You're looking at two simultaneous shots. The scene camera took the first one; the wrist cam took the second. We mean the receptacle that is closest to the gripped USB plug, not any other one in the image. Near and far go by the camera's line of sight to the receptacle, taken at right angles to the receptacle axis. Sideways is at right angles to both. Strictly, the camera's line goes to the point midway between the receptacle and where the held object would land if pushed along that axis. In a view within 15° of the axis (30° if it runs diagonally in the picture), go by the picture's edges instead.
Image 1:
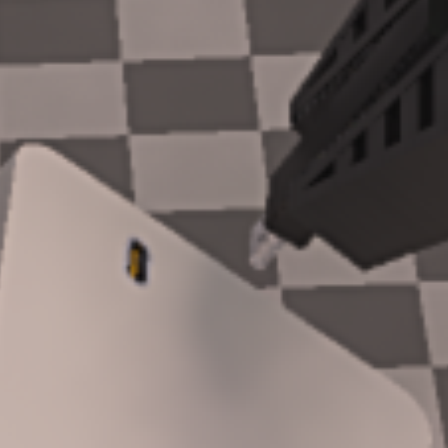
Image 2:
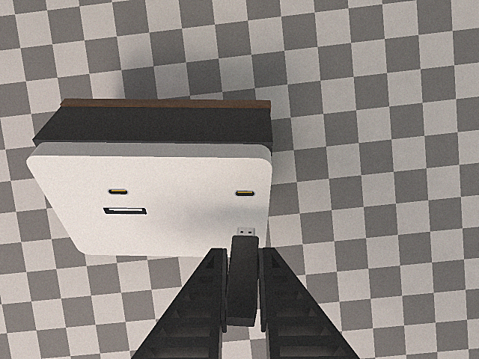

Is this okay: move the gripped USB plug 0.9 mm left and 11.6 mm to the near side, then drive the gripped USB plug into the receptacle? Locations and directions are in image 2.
Not yet. Tilt the gripped USB plug's back end 2.4 deg right and 5.6 deg to the far side, pivoting on its tip. Then make that move, and slide it straight in.
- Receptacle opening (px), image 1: [137, 261]
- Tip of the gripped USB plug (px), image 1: [256, 250]
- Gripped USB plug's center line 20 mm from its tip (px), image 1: [339, 149]
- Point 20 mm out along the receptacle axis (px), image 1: [229, 165]
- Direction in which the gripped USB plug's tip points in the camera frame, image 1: [-0.51, 0.51, 0.69]
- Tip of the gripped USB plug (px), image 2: [246, 228]
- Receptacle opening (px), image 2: [244, 193]
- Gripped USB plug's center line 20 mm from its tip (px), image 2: [244, 264]
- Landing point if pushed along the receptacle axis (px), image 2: [246, 210]
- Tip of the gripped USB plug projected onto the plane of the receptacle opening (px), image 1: [205, 303]
